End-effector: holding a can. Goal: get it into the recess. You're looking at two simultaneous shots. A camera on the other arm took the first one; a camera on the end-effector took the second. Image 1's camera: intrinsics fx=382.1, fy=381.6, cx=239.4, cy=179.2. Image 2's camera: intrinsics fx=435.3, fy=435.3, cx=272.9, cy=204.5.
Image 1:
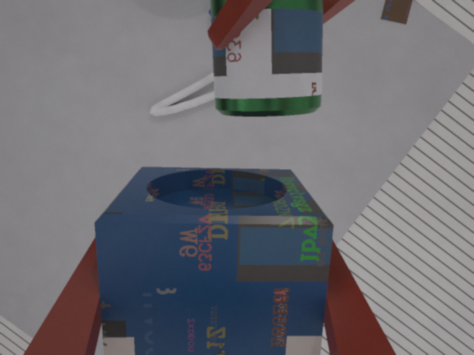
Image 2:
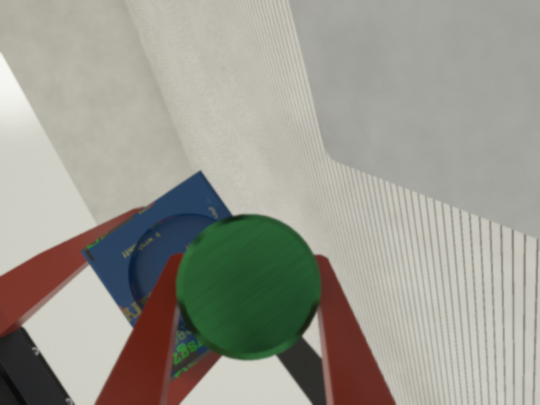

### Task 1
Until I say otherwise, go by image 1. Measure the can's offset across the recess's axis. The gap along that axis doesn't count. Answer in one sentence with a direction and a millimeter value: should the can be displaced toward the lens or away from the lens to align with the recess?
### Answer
It should be displaced 17.5 mm toward the lens.

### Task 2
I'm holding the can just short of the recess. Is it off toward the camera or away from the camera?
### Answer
It's off away from the camera.

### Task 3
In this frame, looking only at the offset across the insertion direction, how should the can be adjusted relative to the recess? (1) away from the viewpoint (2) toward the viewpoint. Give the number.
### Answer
2

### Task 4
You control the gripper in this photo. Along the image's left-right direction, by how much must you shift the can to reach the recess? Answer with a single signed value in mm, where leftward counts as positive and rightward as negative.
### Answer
+16.8 mm

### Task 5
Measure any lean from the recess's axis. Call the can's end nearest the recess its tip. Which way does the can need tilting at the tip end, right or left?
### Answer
Left
